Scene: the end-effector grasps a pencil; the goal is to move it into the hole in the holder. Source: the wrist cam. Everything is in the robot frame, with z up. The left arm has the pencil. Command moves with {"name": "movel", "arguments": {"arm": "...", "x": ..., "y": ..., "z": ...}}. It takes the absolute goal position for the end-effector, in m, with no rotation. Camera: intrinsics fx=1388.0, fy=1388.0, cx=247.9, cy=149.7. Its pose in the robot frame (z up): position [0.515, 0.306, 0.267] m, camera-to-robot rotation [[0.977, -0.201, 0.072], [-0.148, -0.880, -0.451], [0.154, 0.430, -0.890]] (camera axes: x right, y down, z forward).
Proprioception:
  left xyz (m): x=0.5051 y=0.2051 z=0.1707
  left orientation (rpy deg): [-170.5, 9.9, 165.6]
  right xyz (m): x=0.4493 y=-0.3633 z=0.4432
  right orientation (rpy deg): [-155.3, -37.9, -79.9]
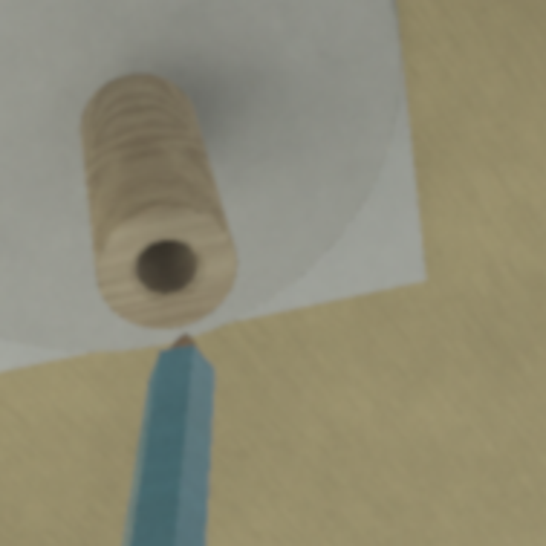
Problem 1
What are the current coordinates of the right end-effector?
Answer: x=0.4493 y=-0.3633 z=0.4432

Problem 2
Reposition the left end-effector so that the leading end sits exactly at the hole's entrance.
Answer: {"name": "movel", "arguments": {"arm": "left", "x": 0.5042, "y": 0.2020, "z": 0.1459}}
